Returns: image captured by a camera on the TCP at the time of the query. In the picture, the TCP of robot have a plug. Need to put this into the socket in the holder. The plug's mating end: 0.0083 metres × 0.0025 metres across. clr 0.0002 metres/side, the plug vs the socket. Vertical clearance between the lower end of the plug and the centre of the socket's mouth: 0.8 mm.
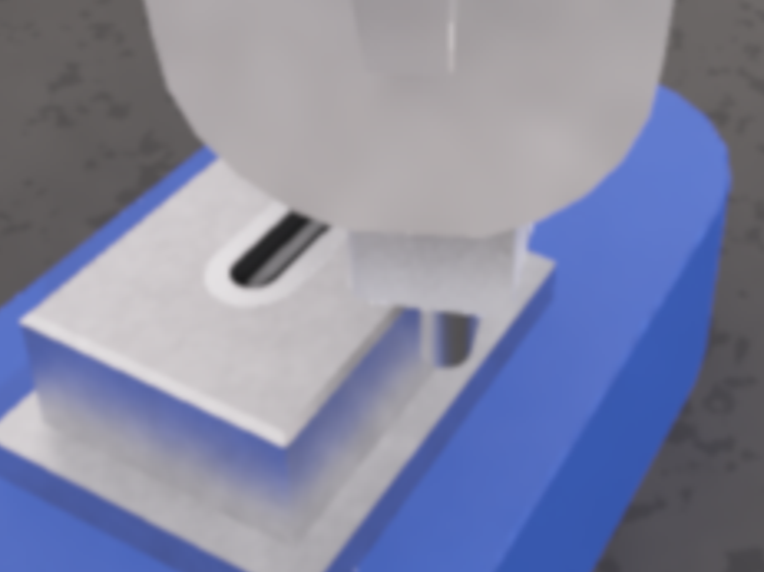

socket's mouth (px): [290, 238]
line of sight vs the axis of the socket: 48°
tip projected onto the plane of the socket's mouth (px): [458, 322]

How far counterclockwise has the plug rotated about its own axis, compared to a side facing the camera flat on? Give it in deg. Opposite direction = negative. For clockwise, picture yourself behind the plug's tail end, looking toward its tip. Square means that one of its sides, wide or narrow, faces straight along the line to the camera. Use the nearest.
-11

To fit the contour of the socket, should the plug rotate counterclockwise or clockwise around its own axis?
clockwise

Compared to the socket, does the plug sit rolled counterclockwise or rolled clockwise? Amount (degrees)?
counterclockwise, 20°

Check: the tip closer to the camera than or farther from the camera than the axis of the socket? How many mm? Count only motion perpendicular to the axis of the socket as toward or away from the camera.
closer, 7.5 mm
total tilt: 0°
